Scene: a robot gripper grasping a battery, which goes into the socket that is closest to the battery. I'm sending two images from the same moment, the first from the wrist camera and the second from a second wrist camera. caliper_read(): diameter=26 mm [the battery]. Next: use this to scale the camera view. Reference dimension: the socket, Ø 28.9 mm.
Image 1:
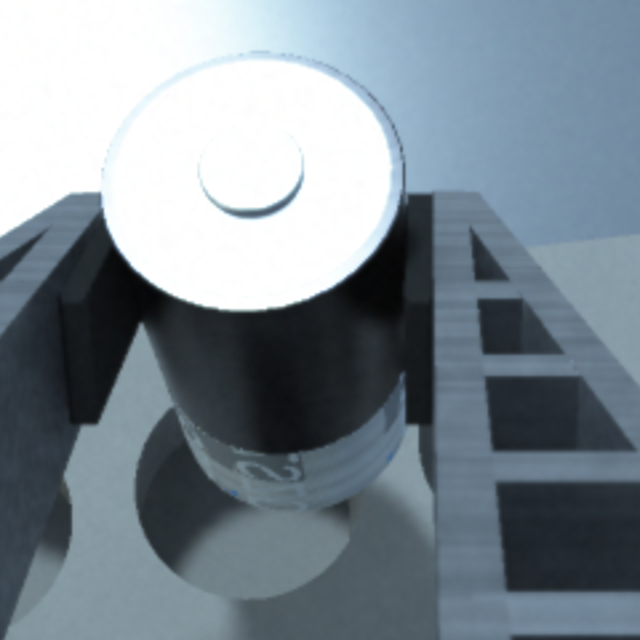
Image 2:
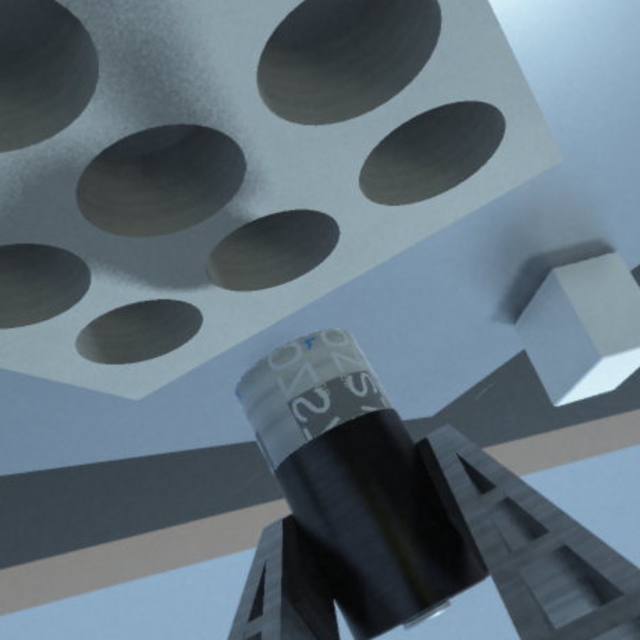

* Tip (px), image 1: (297, 403)
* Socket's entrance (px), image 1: (250, 484)
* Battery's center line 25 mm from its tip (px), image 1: (278, 305)
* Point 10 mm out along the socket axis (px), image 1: (252, 461)
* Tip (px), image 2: (293, 365)
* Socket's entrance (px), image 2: (273, 253)
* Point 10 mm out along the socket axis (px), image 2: (288, 294)
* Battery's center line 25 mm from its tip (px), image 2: (354, 479)
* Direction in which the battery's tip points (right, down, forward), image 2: [-0.43, -0.81, 0.41]
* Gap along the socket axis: 23 mm
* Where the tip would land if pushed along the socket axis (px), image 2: (259, 268)
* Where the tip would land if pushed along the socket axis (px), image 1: (287, 460)
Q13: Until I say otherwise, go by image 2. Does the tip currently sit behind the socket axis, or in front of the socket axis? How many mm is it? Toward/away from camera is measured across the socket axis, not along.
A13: Behind, 4 mm
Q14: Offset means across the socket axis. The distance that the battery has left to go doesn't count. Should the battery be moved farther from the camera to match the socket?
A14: No
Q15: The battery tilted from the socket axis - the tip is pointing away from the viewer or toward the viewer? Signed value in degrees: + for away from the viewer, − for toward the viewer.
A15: -3
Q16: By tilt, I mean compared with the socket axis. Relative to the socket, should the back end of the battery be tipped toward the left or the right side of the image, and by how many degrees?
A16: Toward the left side, 8 degrees
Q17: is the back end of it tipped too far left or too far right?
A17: right
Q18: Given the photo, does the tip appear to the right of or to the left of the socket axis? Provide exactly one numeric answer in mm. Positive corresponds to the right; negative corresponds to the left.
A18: -4
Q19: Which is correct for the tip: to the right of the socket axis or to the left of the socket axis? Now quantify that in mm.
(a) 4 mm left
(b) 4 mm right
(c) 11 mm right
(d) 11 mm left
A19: a
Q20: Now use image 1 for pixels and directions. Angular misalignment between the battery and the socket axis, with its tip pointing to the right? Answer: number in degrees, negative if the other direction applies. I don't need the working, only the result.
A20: +8
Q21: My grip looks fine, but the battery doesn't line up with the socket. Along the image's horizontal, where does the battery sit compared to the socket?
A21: To the right of it.
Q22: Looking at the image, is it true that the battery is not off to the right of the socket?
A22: No
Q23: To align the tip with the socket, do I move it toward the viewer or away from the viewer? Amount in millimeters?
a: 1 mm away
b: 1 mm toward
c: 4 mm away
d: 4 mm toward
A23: d
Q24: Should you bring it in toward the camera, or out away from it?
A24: In toward the camera
